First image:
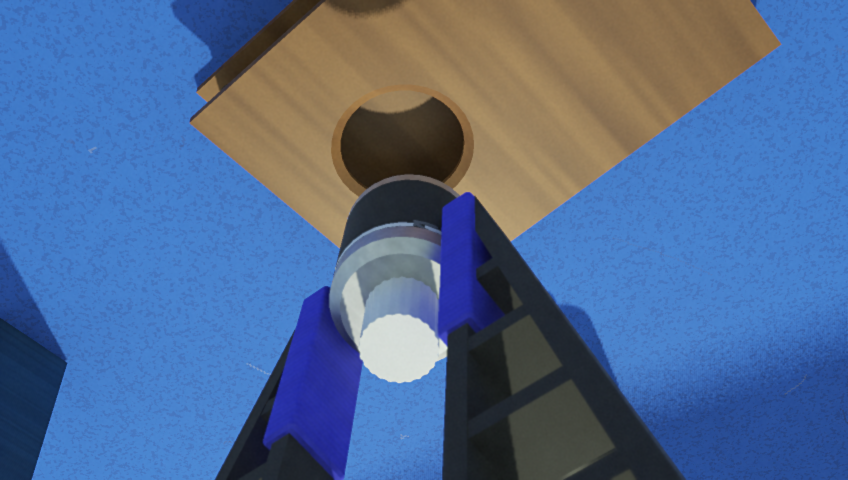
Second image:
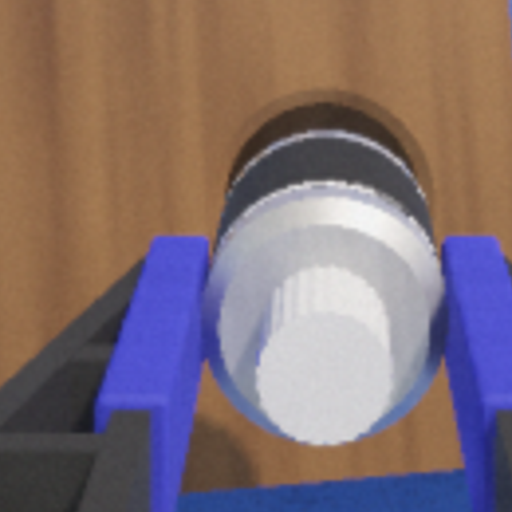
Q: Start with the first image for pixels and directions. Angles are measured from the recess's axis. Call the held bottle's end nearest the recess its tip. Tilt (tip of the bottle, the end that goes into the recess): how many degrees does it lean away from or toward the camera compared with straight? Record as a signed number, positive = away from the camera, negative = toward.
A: 10°
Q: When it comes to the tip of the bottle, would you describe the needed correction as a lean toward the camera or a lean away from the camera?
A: Toward
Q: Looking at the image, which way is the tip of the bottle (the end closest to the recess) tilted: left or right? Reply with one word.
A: right
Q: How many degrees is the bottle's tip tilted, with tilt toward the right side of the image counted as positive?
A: 5°
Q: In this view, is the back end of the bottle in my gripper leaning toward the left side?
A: Yes
